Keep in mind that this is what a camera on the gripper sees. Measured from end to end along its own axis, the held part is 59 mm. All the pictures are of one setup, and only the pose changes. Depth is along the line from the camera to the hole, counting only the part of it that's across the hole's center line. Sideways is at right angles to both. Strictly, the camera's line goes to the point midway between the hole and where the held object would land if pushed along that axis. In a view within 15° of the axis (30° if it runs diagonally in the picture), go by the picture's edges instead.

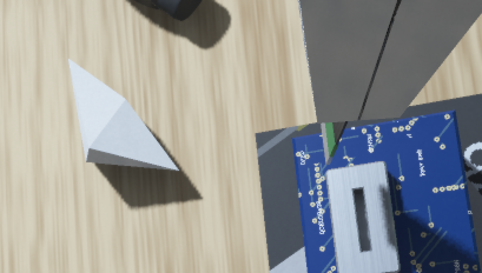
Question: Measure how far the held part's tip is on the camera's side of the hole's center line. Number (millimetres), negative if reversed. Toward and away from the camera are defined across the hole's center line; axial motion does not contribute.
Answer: -14.5
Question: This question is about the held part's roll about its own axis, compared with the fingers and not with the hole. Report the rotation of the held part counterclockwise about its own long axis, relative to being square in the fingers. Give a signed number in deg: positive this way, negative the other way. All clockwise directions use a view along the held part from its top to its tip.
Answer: 0

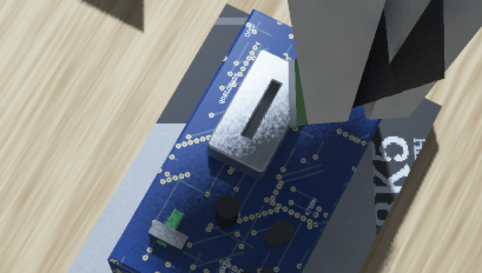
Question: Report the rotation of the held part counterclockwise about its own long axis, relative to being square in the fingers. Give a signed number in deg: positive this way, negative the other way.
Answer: -2

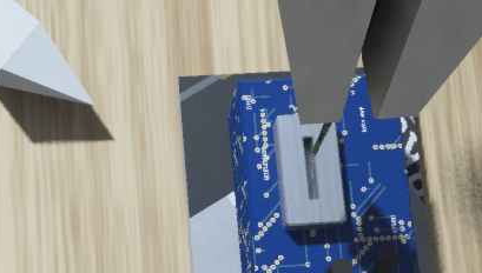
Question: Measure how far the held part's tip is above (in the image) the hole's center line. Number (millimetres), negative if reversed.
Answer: 2.4
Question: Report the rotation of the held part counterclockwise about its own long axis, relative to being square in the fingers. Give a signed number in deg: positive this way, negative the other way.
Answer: -32

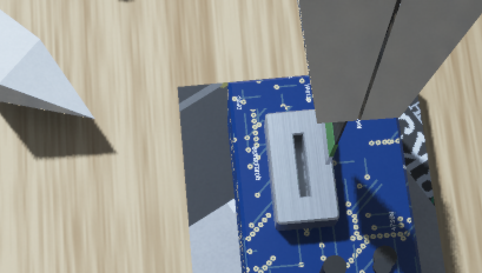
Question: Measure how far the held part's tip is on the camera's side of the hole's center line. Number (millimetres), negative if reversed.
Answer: -3.7
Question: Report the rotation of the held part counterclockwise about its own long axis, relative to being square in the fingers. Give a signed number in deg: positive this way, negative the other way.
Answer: -1

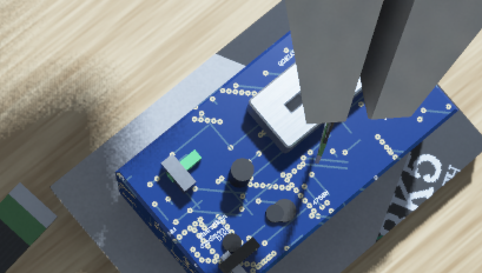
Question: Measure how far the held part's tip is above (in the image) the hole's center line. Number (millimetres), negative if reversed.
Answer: -11.3
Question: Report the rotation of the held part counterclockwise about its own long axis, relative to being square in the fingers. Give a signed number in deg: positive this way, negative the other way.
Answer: -20

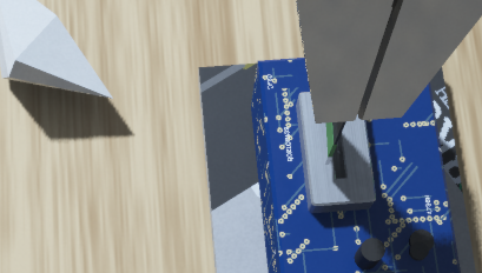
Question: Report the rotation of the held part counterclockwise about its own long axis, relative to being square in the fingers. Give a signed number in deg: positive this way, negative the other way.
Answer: -4

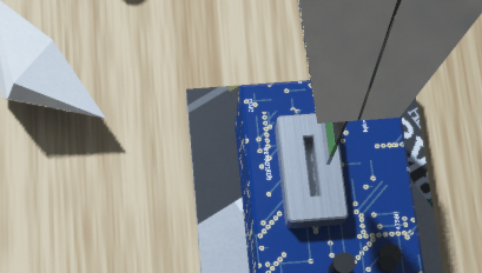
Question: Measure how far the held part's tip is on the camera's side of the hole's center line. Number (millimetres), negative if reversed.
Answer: 0.0
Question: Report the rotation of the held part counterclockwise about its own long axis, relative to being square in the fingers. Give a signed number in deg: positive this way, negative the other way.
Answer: 0

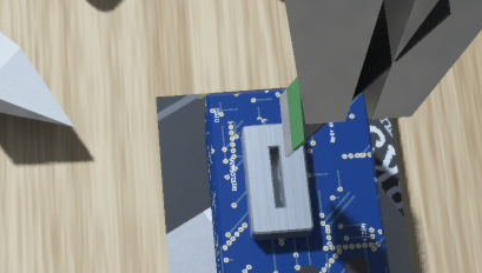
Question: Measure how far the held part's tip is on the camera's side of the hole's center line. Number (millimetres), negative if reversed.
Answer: -4.5
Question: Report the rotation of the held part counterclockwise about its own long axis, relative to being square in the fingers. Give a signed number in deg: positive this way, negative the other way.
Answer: -1
